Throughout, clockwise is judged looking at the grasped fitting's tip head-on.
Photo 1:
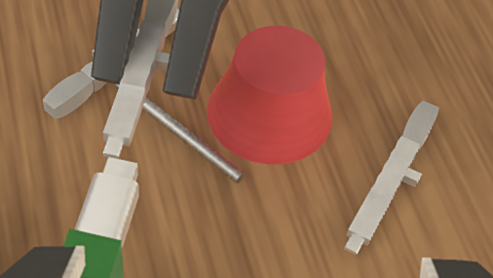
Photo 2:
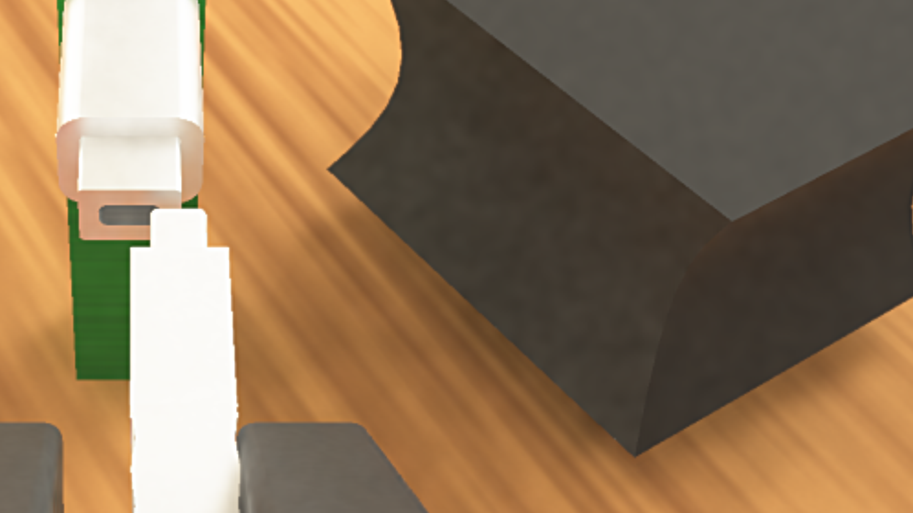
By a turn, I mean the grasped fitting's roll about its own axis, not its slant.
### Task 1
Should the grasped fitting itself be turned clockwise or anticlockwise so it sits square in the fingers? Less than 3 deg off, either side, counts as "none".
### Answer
none

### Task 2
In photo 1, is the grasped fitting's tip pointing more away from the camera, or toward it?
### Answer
Toward
